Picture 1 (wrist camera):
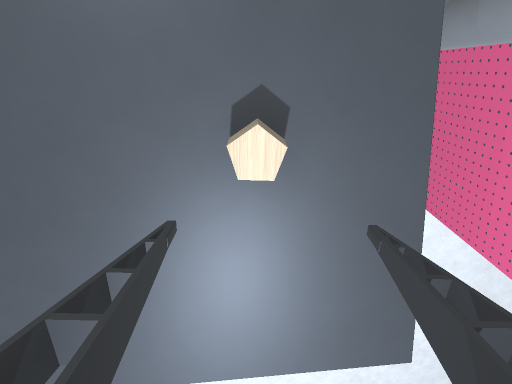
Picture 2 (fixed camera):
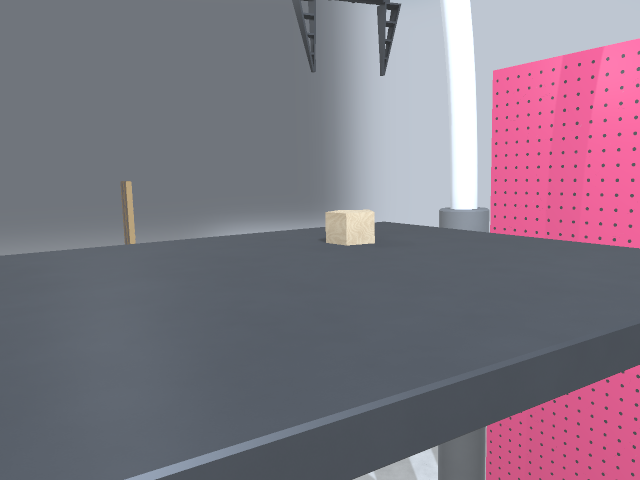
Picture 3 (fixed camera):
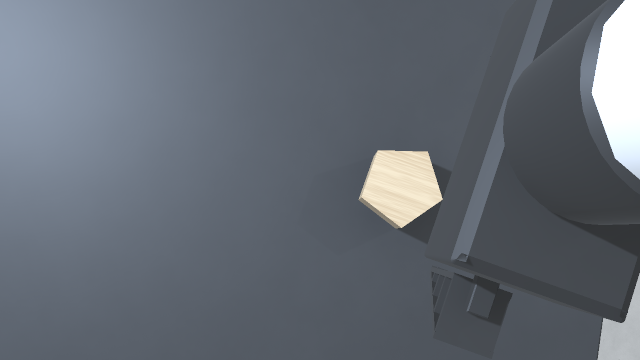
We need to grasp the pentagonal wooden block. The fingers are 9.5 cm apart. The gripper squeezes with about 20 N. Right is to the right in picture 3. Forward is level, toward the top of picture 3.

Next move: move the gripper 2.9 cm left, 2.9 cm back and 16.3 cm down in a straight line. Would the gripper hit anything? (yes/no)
no
